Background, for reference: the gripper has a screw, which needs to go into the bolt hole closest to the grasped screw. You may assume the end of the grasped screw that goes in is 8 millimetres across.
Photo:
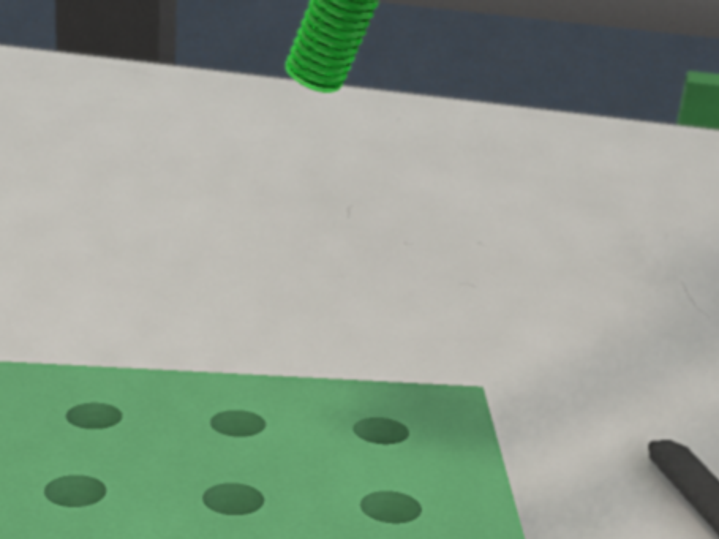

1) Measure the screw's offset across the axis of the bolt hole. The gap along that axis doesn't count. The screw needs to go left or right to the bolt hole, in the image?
Left
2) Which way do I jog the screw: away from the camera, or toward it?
toward
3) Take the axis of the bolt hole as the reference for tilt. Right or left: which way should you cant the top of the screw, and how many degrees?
Left, 17 degrees
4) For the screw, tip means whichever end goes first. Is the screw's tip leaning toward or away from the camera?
It's leaning away from the camera.
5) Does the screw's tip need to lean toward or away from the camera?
It needs to lean toward the camera.
